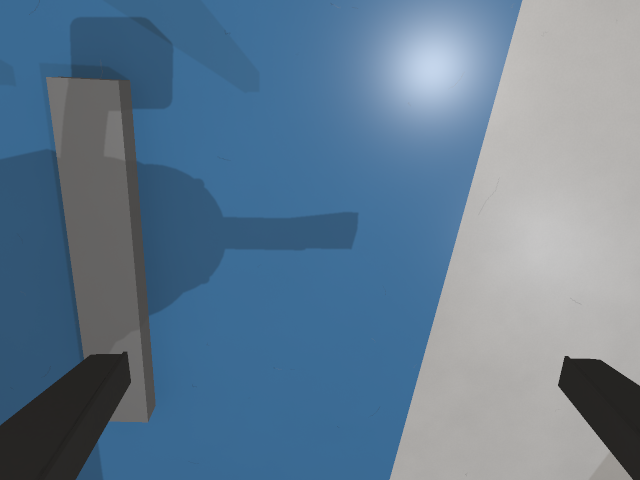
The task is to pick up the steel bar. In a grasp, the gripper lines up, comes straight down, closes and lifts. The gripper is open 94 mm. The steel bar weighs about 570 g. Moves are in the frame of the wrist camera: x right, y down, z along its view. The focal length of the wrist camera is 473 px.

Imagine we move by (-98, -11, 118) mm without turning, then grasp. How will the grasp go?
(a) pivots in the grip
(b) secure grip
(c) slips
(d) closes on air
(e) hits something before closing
d

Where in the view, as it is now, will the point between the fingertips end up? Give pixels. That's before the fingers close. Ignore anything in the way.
(124, 277)

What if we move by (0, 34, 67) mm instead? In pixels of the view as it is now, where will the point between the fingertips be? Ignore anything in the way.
(337, 413)

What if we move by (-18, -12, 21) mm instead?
(274, 301)

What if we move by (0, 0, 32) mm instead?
(341, 338)
